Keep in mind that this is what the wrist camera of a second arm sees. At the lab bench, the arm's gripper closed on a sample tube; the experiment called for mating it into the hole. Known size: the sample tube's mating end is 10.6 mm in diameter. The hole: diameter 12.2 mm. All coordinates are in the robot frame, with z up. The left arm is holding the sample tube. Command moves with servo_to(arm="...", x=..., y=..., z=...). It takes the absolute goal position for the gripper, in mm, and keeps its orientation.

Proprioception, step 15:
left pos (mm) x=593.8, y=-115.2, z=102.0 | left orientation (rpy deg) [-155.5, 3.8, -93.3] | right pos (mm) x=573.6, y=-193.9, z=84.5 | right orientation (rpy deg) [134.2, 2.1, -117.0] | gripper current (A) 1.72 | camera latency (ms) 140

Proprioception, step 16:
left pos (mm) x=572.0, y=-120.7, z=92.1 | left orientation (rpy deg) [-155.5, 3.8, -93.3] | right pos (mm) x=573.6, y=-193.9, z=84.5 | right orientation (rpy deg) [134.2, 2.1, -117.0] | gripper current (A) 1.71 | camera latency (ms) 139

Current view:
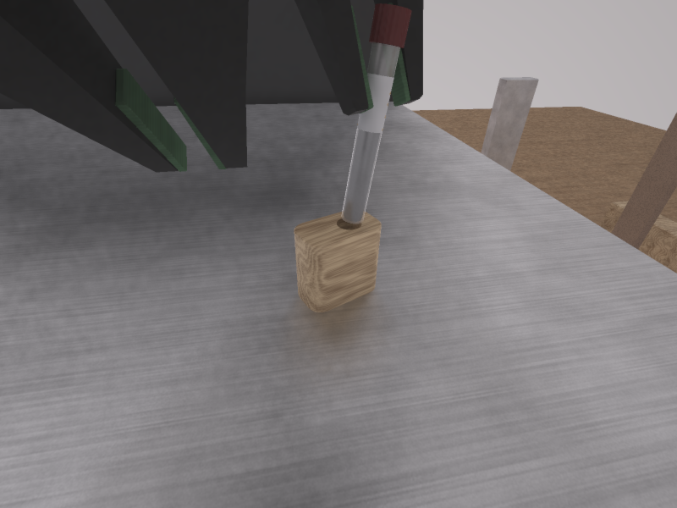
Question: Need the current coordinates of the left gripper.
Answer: x=572.0, y=-120.7, z=92.1
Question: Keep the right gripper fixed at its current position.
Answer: servo_to(arm="right", x=573.6, y=-193.9, z=84.5)
